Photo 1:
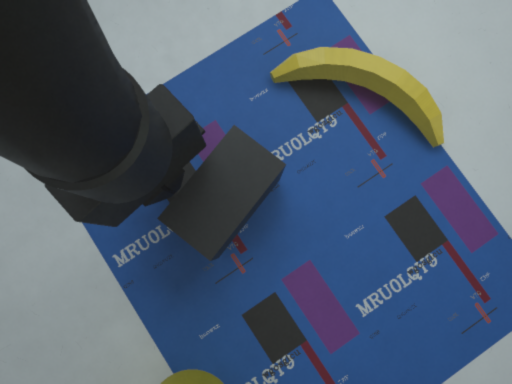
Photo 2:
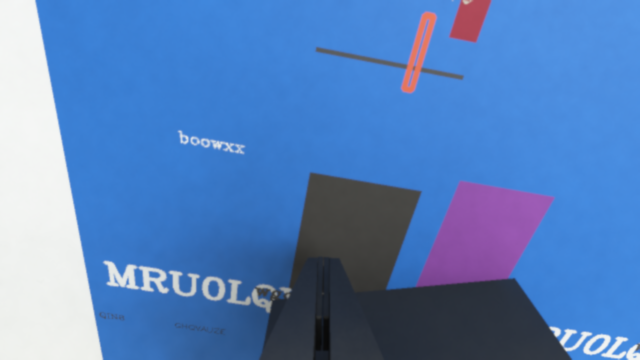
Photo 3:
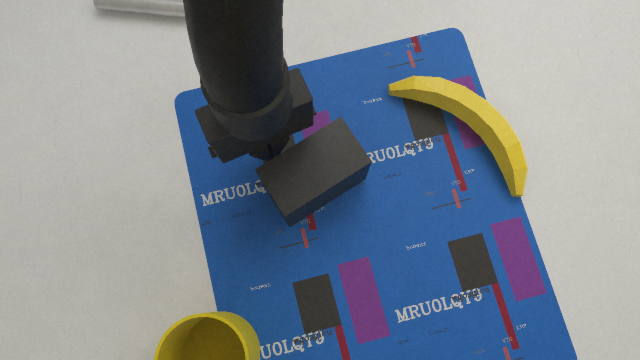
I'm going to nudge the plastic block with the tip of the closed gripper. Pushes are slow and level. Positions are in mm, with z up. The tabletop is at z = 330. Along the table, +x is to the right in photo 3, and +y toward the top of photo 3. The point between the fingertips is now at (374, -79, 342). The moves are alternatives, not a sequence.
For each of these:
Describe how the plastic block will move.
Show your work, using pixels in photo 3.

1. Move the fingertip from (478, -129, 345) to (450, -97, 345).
Center of mass: (314, 174)
Path: (369, 198) to (341, 169)
Looking along the push, its line passes 29 mm right of the center of mass.
Pushing on the right turns it counterclockwise.
Answer: It slides, and turns counterclockwise by about 30° (seen from above).

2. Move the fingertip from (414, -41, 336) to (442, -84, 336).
Center of mass: (314, 174)
Path: (308, 121) to (333, 159)
Looking along the push, its line passes 31 mm left of the center of mass.
Pushing on the left turns it clockwise.
Answer: It slides, and turns clockwise by about 25° (seen from above).

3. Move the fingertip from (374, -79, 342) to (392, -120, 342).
Center of mass: (314, 174)
Path: (270, 153) to (287, 191)
Looking along the push, its line passes 31 mm right of the center of mass.
Pushing on the right turns it counterclockwise.
Answer: It slides, and turns counterclockwise by about 30° (seen from above).

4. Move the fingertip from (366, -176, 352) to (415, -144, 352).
Center of mass: (314, 174)
Path: (259, 242) to (307, 212)
Looking along the push, its line passes 26 mm right of the center of mass.
Pushing on the right turns it counterclockwise.
Answer: It slides, and turns counterclockwise by about 15° (seen from above).
